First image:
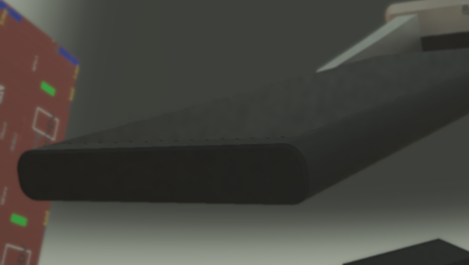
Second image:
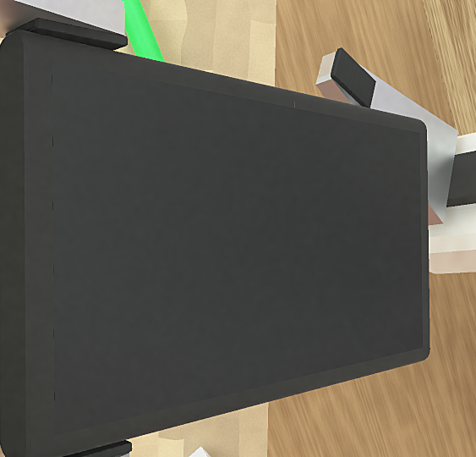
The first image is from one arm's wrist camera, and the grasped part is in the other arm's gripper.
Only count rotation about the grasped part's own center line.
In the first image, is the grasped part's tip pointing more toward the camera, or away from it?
Toward
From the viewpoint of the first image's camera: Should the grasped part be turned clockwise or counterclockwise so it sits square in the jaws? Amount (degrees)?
Counterclockwise, 1°
